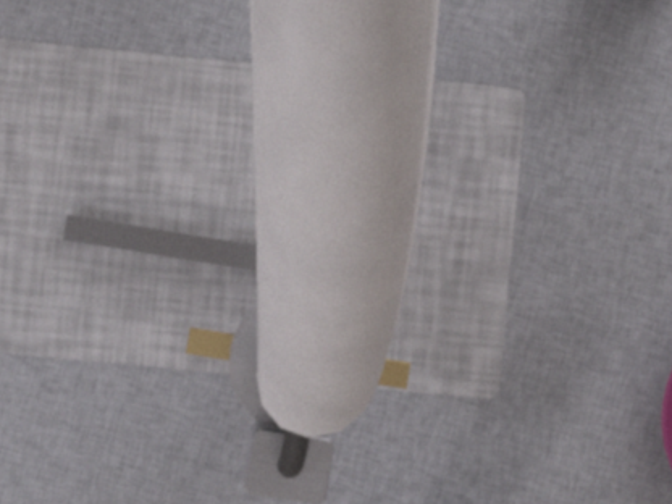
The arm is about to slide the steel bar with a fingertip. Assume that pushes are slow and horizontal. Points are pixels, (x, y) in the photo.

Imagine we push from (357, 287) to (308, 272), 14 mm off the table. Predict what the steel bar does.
It slides along with almost no turn.
